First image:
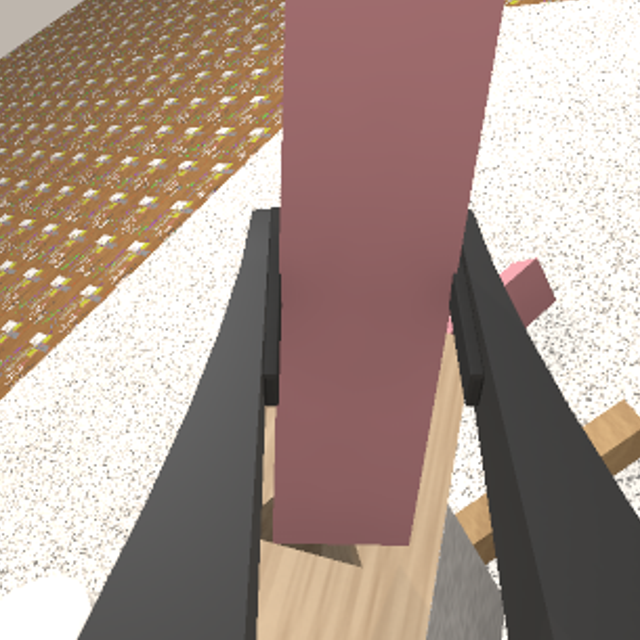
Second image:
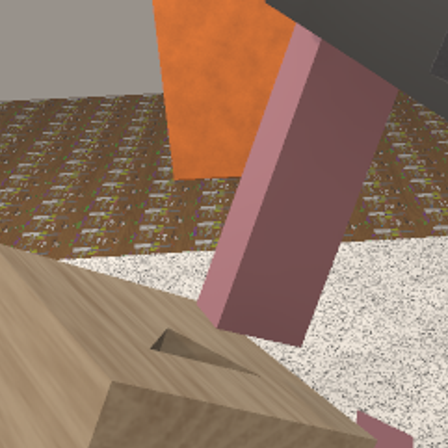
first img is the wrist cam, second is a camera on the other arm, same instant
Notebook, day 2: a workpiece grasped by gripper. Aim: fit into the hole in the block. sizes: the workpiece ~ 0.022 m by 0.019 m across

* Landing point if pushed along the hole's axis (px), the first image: [338, 531]
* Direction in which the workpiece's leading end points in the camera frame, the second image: [-0.37, 0.91, 0.19]
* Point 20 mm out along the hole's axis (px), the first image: [308, 444]
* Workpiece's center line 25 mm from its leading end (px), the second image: [285, 196]
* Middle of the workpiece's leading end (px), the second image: [238, 326]
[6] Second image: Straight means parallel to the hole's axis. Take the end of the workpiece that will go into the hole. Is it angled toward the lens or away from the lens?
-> Toward the lens
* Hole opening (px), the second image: [193, 350]
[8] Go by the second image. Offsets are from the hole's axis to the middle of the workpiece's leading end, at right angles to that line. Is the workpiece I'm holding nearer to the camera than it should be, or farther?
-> It's farther than it should be.
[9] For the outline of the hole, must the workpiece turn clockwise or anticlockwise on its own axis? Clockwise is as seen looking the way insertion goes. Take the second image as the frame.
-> Clockwise
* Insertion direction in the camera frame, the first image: [-0.01, 0.81, 0.58]
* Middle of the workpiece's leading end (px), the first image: [339, 508]
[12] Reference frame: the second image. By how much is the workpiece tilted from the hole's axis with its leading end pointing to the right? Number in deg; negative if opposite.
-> 0.4
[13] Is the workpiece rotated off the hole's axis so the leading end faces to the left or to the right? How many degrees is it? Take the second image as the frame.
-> 0.4° right
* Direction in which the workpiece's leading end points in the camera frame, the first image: [-0.04, 0.83, 0.56]
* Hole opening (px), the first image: [306, 514]
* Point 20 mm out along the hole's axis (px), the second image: [231, 247]
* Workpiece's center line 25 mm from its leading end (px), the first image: [349, 410]
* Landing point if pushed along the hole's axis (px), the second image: [225, 360]
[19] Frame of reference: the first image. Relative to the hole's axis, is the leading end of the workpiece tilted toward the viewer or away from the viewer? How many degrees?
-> 2.0° toward
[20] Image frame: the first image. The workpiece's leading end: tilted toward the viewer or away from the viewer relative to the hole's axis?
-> Toward
